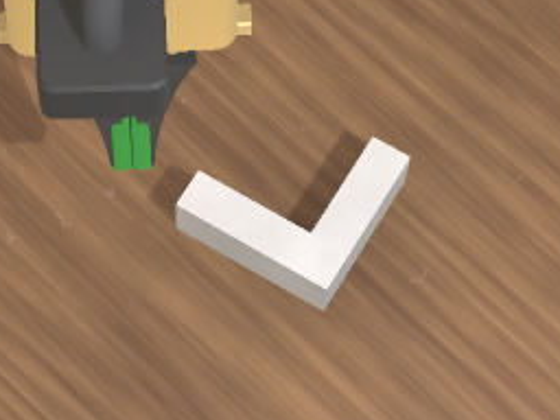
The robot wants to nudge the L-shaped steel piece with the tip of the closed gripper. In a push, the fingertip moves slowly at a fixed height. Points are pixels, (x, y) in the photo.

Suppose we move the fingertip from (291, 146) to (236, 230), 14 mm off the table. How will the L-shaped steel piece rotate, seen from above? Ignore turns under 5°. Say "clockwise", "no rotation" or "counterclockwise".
counterclockwise

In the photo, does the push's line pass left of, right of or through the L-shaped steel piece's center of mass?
Left of it

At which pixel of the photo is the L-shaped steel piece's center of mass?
(301, 226)

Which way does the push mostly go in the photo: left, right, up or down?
down
